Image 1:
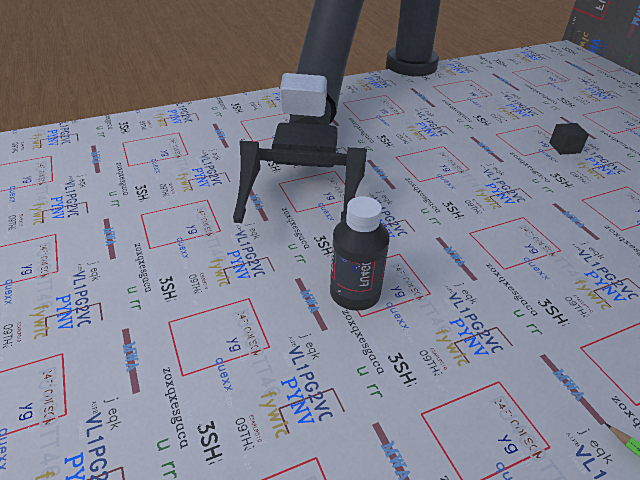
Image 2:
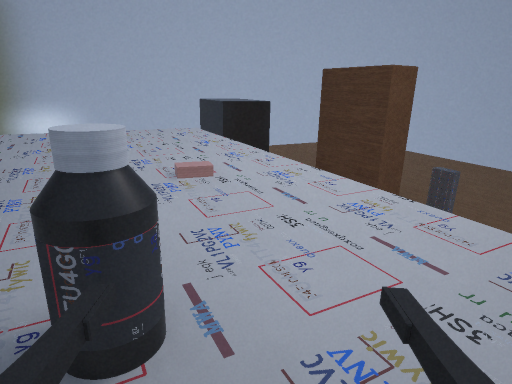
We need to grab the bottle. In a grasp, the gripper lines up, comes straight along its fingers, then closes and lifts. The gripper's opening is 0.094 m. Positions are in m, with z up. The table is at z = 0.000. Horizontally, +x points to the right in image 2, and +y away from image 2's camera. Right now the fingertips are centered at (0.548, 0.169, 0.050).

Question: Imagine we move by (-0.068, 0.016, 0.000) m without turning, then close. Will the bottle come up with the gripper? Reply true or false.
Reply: false
